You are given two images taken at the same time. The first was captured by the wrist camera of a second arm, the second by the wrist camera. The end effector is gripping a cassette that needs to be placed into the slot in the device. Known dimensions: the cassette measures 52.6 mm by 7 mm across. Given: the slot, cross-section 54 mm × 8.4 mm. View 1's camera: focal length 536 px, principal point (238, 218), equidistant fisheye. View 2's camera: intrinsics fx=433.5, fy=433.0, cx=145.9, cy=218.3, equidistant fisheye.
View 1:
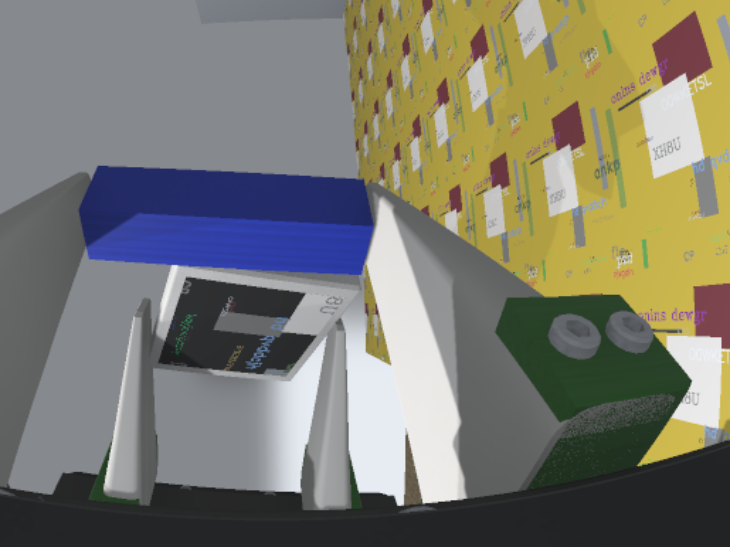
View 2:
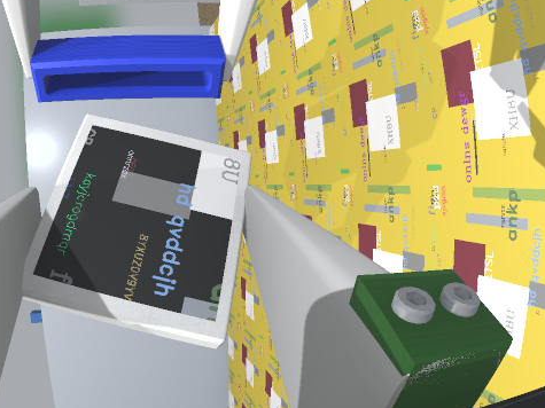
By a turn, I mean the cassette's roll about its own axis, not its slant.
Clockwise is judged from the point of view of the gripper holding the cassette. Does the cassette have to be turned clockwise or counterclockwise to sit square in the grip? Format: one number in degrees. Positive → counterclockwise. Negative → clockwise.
5

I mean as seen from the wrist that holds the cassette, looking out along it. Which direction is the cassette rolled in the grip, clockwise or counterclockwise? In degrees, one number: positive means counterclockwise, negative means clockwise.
-5

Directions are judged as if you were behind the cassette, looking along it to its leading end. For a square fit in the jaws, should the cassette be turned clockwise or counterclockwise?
counterclockwise
